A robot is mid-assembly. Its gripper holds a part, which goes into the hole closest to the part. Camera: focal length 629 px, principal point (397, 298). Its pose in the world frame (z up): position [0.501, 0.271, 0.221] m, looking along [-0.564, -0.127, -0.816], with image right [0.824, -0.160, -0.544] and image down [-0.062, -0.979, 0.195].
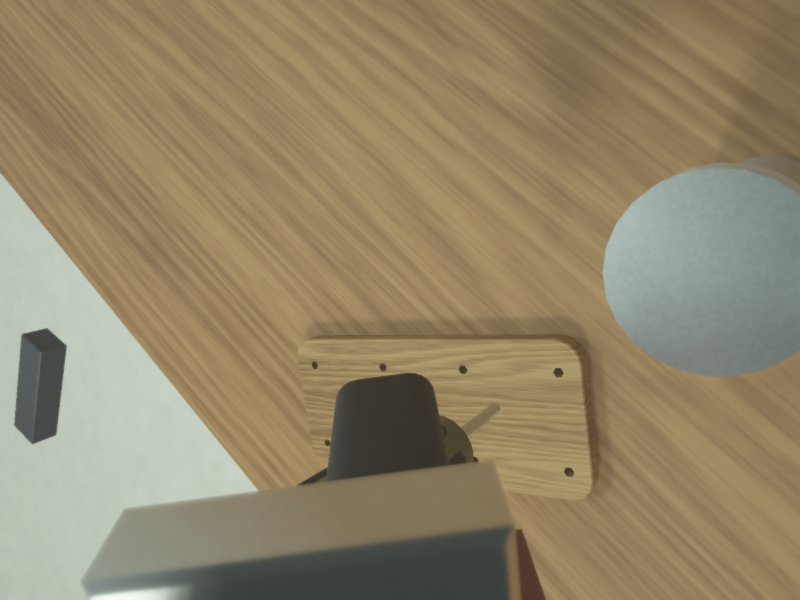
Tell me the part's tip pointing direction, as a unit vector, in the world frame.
[-0.09, -0.08, -0.99]

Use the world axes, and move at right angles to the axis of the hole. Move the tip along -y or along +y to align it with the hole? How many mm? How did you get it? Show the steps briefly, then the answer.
Move right ≈ 6.2 mm, along [0.98, -0.19, 0.00]
Move toward the bottom of the picture ≈ -0.5 mm, along [-0.19, -0.98, 0.00]
y: 6.2 × -0.19 + -0.5 × -0.98 = -0.7 mm
Final answer: 0.7 mm -y

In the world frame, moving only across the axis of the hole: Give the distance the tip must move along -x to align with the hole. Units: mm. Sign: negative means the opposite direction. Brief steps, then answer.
Move right ≈ 6.2 mm, along [0.98, -0.19, 0.00]
Move toward the bottom of the picture ≈ -0.5 mm, along [-0.19, -0.98, 0.00]
x: 6.2 × 0.98 + -0.5 × -0.19 = 6.2 mm
Final answer: -6.2

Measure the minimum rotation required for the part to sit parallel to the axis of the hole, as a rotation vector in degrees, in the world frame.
[5, -5, 0]

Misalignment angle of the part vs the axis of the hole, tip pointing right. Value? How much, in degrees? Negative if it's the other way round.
-4

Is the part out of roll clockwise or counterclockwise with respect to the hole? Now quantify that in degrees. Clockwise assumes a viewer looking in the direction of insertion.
5° clockwise
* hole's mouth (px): (558, 372)
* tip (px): (495, 408)
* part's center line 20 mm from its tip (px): (472, 426)
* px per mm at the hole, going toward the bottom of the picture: 2.6
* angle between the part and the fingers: 32°
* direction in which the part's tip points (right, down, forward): [0.48, -0.11, 0.87]
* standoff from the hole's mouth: 40.8 mm
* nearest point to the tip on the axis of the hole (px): (514, 411)
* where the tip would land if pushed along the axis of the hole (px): (541, 370)
